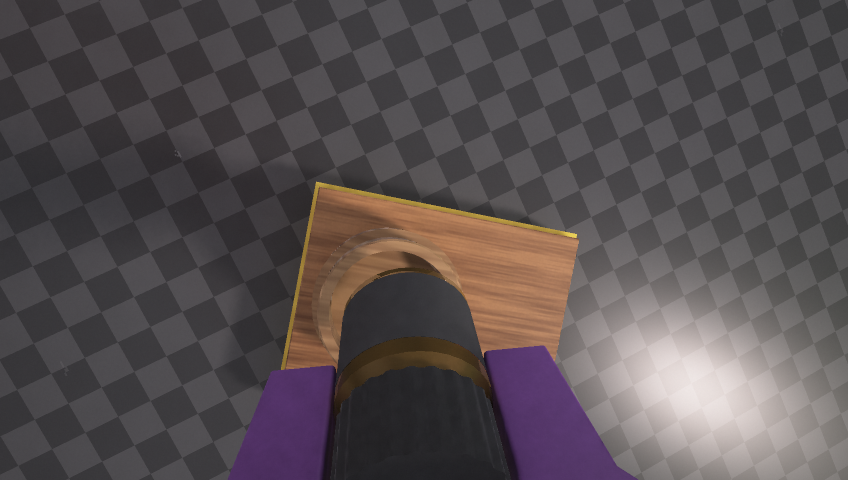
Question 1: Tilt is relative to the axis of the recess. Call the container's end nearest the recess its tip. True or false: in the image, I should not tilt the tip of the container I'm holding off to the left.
False
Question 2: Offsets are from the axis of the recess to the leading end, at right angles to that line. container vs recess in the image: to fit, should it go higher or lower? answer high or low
low
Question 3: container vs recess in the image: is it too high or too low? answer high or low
high
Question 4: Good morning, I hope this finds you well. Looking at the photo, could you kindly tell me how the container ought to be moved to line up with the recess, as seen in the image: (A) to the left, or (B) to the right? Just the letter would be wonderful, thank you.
A
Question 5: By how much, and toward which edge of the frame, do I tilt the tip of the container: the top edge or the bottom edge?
27.1° toward the bottom edge
